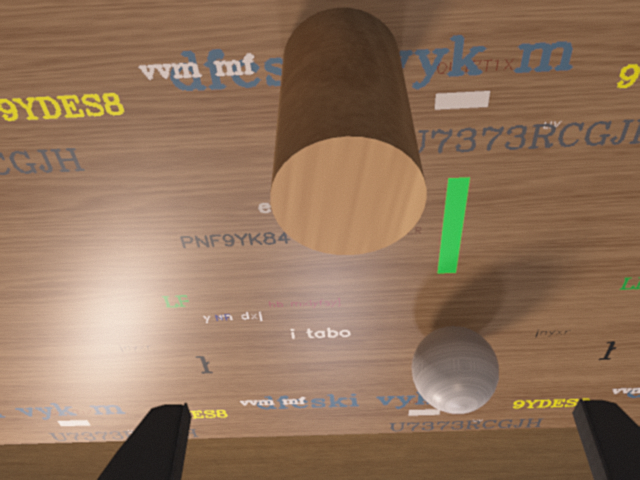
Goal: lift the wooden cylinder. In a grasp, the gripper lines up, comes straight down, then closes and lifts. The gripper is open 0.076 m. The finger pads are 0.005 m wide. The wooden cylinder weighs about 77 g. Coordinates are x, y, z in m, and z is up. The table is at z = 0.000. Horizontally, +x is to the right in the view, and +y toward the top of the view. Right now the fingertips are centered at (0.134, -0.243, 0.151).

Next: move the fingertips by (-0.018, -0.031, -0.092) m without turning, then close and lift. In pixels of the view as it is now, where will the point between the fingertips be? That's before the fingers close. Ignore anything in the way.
(302, 210)

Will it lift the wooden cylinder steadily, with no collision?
No.

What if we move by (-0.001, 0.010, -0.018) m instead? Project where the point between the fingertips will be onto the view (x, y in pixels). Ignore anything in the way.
(371, 306)
